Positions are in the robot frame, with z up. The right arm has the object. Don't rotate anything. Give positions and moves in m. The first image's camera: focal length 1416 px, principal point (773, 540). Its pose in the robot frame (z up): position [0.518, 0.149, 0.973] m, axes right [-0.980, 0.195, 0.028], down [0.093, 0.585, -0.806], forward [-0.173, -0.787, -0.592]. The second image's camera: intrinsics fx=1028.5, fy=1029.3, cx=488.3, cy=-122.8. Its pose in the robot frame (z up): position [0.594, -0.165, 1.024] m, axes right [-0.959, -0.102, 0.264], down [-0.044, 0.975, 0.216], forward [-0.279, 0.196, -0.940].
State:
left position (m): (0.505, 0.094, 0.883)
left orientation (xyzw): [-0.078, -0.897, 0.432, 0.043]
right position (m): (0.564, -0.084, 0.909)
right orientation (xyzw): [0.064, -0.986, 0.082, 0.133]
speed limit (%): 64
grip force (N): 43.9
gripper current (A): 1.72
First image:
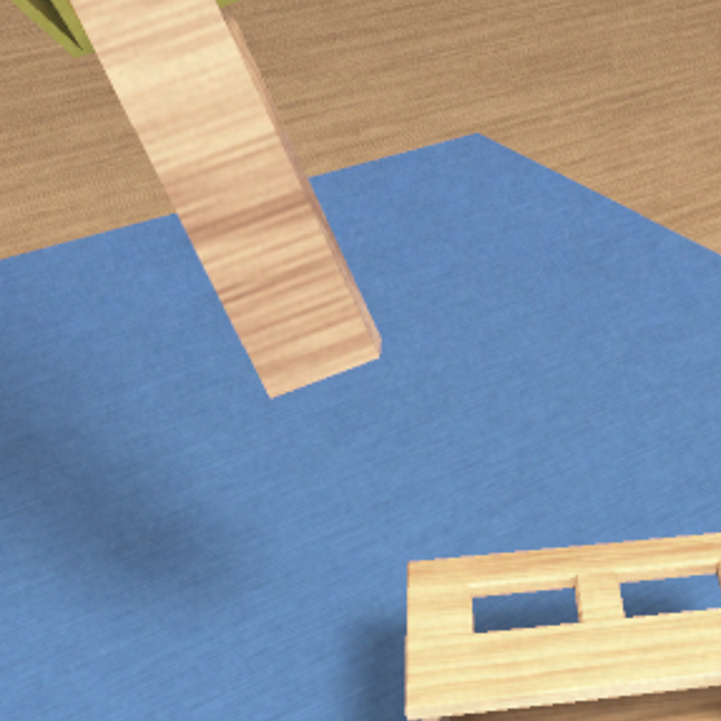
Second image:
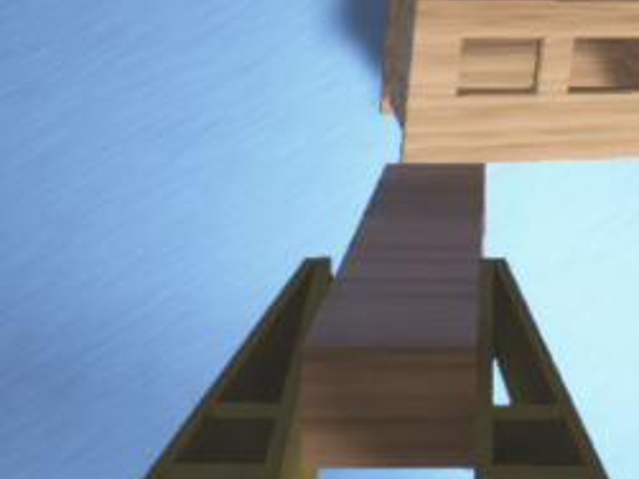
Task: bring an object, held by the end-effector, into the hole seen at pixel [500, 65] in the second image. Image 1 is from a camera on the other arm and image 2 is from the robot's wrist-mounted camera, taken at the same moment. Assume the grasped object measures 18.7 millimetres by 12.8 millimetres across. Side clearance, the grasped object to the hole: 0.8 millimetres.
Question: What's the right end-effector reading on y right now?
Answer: -0.084 m

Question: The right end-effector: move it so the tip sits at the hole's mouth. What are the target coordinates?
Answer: (0.536, -0.087, 0.853)
